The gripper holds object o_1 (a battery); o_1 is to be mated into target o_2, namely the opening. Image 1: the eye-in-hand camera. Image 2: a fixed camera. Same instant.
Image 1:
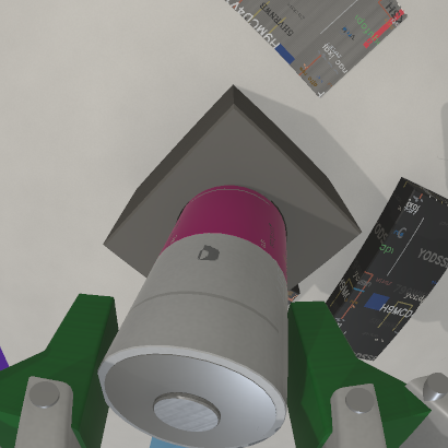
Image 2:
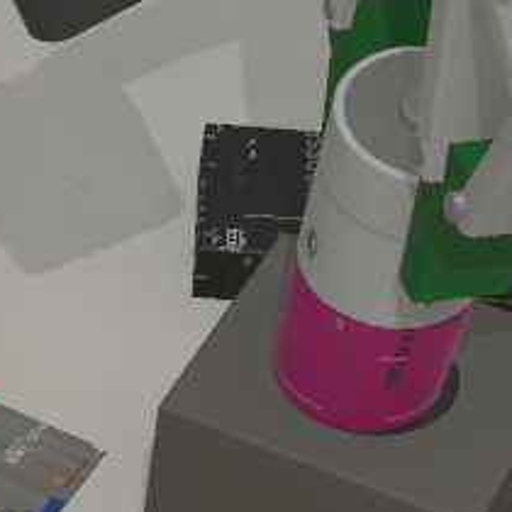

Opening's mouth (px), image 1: (230, 238)
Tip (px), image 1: (231, 235)
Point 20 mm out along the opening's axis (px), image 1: (229, 277)
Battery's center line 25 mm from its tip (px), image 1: (219, 285)
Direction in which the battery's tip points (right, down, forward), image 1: [0.19, -0.37, 0.91]
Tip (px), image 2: (357, 364)
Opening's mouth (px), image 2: (366, 370)
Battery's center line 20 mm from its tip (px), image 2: (379, 289)
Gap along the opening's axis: 2 mm
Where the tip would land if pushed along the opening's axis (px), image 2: (355, 371)
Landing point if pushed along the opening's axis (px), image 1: (231, 232)
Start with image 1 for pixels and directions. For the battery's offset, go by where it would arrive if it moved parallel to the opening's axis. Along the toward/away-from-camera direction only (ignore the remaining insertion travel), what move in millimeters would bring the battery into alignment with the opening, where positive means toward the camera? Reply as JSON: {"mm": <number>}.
{"mm": -2}
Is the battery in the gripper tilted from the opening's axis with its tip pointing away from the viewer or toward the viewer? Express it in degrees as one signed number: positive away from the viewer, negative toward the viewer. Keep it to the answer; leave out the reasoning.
1
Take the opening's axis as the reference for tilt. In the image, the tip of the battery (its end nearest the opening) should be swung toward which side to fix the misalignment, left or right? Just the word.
left
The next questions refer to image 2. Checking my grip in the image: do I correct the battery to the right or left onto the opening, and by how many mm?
Right, 2 mm
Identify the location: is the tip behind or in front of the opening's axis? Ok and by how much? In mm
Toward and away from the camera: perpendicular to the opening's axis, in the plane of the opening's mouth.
1 mm in front
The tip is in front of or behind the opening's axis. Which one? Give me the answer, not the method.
In front
